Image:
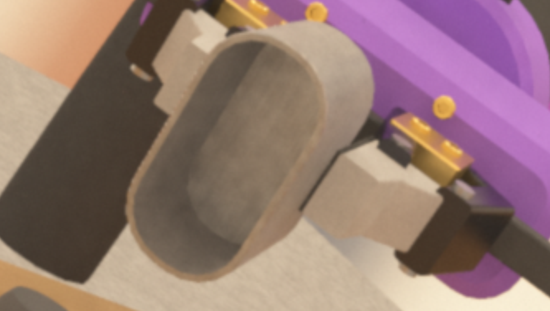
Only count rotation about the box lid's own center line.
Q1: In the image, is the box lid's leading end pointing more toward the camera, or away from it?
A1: toward
